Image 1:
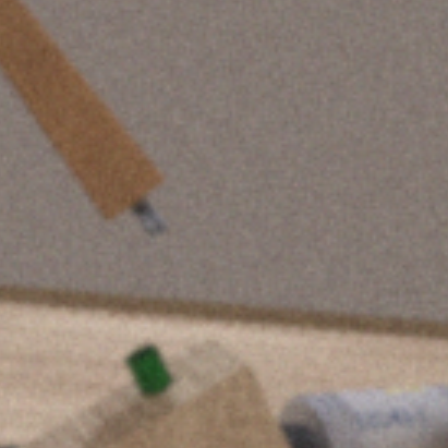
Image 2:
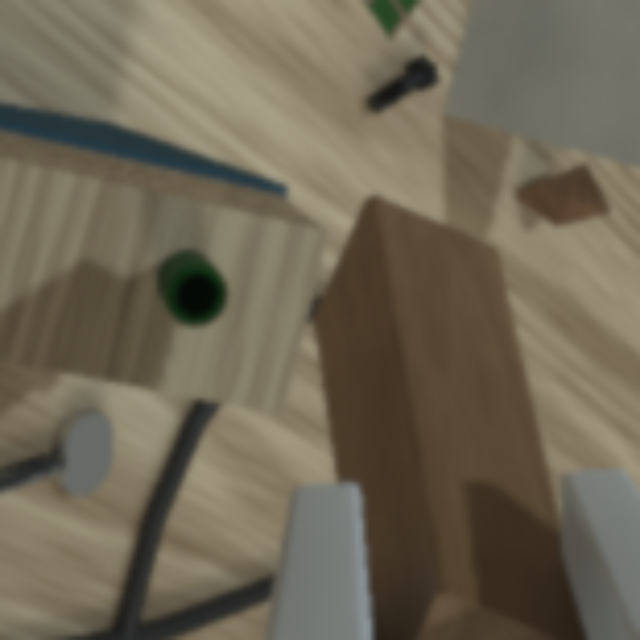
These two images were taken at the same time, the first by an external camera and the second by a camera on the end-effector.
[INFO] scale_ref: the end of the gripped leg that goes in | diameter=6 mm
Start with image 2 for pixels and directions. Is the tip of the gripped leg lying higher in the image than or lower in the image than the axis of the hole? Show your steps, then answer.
Tip at [398, 248], hole at [197, 295]
Gap along the axis ≈ 23.9 mm
Pushed straight in, it lands at [357, 221]
Its miss has a component of 64.6 px toward the top of the picture
Scale that way ≈ 5.99 px/mm
Offset = 64.6 / 5.99 = 10.8 mm
So: Higher
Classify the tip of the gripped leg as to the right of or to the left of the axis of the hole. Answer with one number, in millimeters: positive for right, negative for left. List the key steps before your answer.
Tip at [398, 248], hole at [197, 295]
Gap along the axis ≈ 23.9 mm
Pushed straight in, it lands at [357, 221]
Its miss has a component of 160.4 px right
Scale that way ≈ 5.76 px/mm
Offset = 160.4 / 5.76 = 27.8 mm
So: 27.8
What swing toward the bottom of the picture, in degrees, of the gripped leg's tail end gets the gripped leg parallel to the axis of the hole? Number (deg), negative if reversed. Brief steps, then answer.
Tip at [398, 248]
50 mm back along its center line: [422, 375]
If it were straight, that would be at [520, 328]
The difference has a component of 43.7 px toward the bottom of the picture
At about 8.37 px/mm, that's 43.7 / 8.37 = 5.2 mm
Its tail end leans asin(5.2 / 50) = 6° that way, so its tip points toward the top of the picture
So: -6
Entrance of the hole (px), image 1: [140, 353]
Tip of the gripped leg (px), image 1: [158, 230]
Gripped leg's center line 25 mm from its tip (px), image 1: [113, 170]
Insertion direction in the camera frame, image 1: [0.42, 0.86, 0.30]
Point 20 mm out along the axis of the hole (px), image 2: [218, 324]
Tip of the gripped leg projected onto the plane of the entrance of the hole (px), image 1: [191, 298]
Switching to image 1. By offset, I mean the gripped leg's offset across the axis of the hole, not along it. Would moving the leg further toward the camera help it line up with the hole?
Yes
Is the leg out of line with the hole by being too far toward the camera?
No
